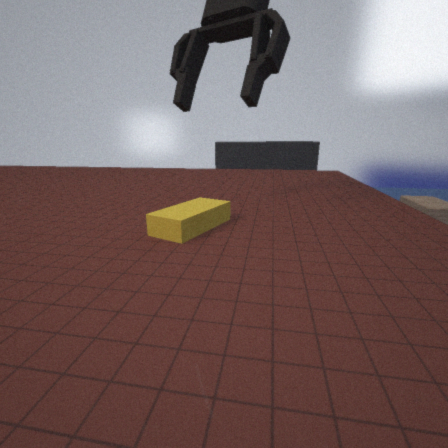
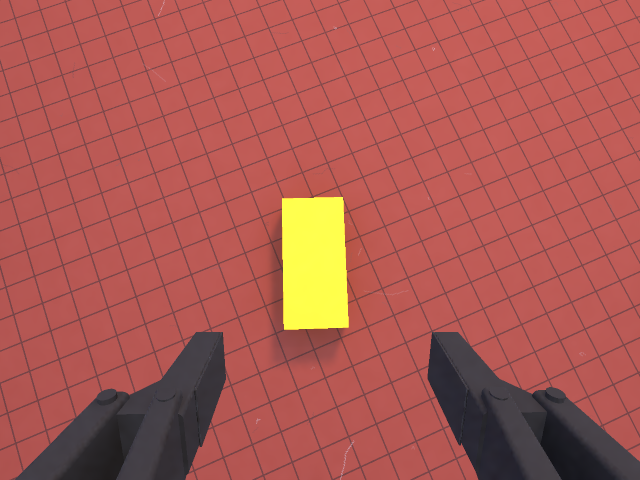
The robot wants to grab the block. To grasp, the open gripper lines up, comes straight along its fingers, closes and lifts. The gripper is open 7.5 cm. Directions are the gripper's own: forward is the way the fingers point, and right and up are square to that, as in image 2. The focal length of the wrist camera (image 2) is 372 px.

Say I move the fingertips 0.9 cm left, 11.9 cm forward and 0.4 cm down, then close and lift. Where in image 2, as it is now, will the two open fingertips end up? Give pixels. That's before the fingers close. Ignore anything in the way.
[252, 260] and [363, 261]

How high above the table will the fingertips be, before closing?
1.1 cm

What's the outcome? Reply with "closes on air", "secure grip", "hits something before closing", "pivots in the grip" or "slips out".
secure grip

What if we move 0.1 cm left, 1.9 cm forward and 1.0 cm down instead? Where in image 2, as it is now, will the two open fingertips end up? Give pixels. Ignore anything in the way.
[234, 351] and [411, 351]

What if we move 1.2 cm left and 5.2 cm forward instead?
[224, 296] and [375, 296]

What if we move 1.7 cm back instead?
[212, 387] and [445, 386]

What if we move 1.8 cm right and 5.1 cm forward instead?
[284, 297] and [434, 297]

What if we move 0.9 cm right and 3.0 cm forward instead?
[260, 317] and [429, 317]

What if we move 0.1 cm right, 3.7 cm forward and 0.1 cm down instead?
[244, 311] and [406, 311]

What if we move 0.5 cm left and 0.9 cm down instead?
[211, 376] and [413, 376]

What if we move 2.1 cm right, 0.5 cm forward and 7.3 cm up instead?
[280, 150] and [508, 152]
